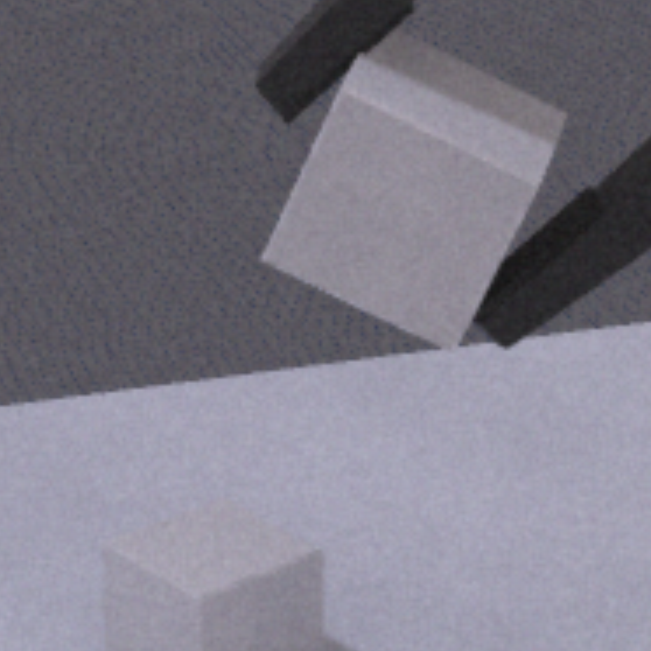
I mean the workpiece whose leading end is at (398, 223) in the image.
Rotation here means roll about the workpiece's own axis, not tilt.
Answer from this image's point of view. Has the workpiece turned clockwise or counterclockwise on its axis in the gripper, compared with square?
Counterclockwise

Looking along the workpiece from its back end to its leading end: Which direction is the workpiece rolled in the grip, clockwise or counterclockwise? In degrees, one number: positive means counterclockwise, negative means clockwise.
-22.9

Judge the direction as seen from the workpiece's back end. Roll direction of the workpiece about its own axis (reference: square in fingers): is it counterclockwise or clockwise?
Clockwise
